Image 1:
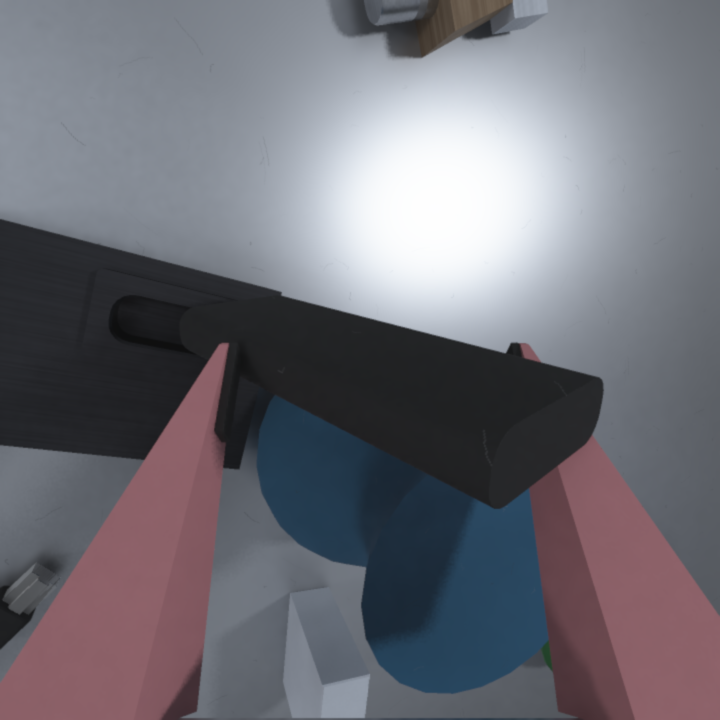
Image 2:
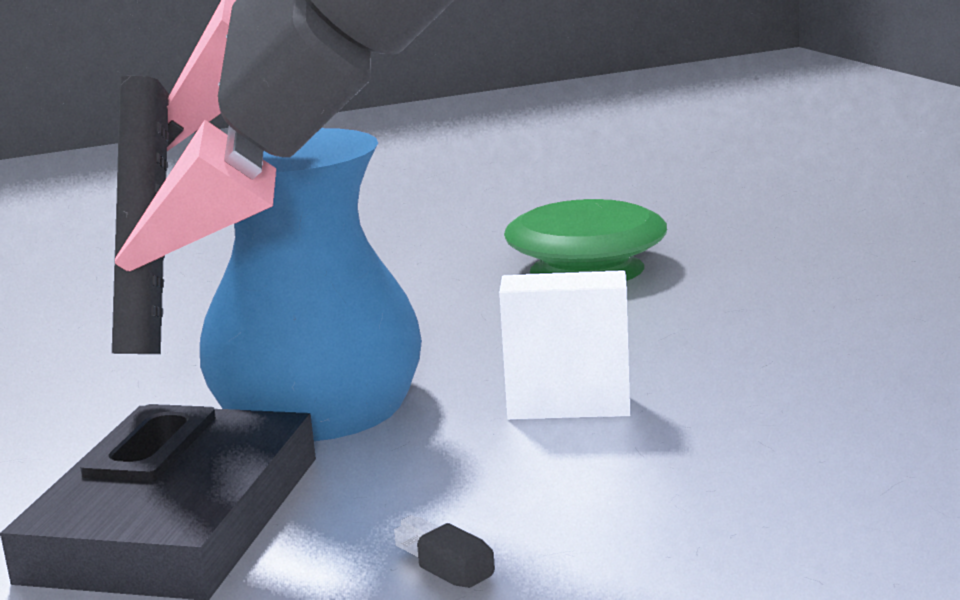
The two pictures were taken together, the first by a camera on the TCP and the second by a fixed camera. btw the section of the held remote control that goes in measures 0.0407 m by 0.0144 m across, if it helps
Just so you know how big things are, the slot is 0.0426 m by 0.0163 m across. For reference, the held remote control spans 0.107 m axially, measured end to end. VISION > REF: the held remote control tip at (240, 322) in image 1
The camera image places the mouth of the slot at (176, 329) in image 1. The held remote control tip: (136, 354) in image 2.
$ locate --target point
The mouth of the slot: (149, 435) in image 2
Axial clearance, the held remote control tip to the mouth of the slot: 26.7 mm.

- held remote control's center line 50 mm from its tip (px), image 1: (339, 358)
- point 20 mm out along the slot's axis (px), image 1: (176, 337)
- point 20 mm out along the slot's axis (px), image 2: (142, 388)
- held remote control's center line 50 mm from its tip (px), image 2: (140, 228)
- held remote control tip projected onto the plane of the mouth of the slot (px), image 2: (146, 415)
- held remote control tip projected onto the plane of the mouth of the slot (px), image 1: (231, 313)
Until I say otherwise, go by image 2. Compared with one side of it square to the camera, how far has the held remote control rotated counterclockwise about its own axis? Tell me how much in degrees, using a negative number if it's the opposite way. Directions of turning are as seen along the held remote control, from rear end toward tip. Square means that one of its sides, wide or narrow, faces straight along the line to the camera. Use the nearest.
-9
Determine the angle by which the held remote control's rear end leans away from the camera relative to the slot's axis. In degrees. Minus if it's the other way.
21
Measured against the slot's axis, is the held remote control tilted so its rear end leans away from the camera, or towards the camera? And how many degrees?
away, 21 degrees
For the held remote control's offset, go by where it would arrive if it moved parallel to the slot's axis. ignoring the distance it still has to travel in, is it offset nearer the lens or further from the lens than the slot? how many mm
further from the lens, 20.6 mm
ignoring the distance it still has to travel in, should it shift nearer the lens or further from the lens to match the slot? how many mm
nearer the lens, 20.6 mm
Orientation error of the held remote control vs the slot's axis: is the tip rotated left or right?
left
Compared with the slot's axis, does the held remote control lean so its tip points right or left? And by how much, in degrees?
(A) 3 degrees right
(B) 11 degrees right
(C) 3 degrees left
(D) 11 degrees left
D
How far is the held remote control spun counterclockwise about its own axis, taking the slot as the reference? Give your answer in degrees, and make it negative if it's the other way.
19
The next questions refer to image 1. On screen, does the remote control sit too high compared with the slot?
Yes
